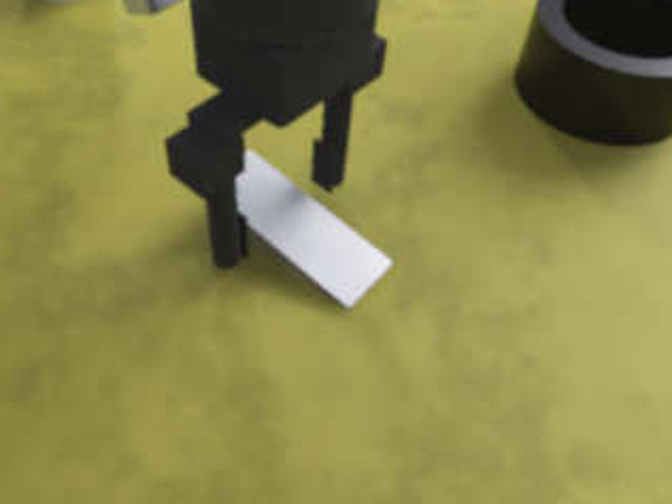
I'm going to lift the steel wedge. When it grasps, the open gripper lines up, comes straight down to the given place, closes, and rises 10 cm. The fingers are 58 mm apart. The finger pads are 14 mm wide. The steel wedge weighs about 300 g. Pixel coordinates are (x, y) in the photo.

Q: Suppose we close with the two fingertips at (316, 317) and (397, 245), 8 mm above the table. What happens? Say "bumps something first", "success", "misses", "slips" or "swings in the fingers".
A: misses
